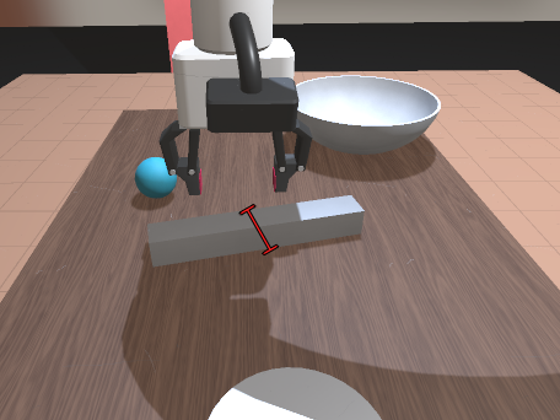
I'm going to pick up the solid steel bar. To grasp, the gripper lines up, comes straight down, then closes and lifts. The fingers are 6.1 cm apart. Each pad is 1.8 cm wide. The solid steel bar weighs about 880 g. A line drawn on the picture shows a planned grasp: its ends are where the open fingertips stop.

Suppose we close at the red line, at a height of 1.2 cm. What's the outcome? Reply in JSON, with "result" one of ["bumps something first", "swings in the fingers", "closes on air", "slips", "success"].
{"result": "success"}
